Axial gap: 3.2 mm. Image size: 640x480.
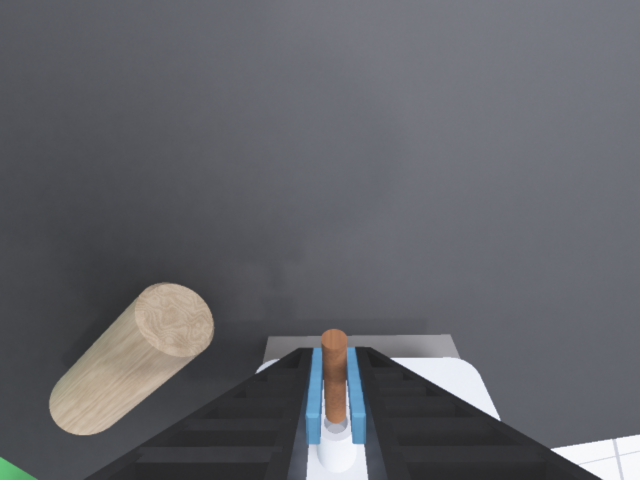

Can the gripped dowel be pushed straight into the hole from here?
Yes. It's lined up and straight, so slide it straight in.
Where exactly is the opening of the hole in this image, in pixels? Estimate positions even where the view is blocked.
(335, 420)
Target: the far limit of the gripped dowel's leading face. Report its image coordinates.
(335, 402)
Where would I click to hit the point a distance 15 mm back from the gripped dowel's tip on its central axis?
(334, 377)
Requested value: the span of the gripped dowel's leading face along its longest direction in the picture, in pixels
21
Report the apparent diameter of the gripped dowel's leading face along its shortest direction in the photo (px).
20
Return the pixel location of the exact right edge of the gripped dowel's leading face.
(346, 412)
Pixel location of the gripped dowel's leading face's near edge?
(335, 423)
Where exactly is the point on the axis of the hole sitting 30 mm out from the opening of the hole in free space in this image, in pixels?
(333, 341)
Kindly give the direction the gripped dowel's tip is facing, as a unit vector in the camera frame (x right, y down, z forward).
[0.03, 0.84, 0.54]
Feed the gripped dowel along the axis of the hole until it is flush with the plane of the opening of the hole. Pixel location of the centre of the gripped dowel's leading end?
(335, 419)
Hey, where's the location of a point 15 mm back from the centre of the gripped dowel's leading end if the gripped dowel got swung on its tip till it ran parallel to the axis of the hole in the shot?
(334, 375)
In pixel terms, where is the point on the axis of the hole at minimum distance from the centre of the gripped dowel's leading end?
(335, 413)
